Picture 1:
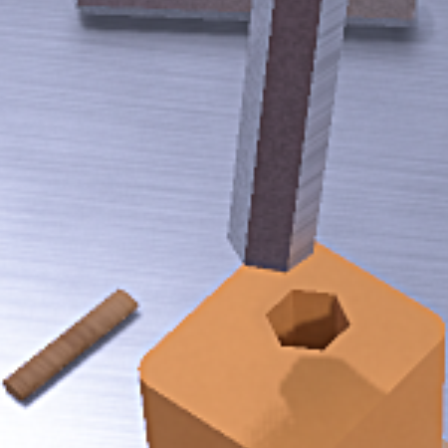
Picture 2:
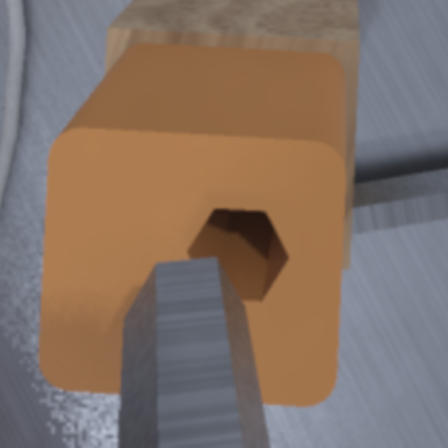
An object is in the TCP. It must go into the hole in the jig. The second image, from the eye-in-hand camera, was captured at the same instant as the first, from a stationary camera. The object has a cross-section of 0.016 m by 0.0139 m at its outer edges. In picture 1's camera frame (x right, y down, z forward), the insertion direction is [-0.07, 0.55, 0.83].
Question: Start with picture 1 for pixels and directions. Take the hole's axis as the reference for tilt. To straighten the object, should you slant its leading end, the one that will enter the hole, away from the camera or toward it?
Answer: away
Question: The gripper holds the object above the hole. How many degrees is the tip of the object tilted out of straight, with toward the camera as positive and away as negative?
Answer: +10.4°
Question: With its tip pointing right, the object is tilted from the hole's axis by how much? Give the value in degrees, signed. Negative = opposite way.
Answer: -7.8
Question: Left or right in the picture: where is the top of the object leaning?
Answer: Right
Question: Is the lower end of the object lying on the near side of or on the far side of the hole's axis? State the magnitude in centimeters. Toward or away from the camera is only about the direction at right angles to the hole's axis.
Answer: Near side, 0.1 cm
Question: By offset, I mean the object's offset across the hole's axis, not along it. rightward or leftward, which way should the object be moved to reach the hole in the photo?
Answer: rightward
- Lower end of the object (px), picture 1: [269, 250]
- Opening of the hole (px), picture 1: [308, 319]
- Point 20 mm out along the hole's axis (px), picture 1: [305, 249]
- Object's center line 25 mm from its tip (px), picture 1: [283, 139]
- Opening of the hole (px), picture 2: [238, 254]
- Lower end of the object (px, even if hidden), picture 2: [184, 307]
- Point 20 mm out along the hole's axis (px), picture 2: [219, 339]
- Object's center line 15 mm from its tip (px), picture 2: [190, 386]
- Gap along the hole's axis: 2.1 cm
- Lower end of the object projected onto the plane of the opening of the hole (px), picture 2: [209, 224]
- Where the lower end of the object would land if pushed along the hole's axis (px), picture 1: [273, 323]
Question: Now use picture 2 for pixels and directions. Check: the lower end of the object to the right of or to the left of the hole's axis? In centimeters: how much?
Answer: Left, 0.6 cm
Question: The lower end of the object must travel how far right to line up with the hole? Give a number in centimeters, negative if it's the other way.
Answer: 0.6
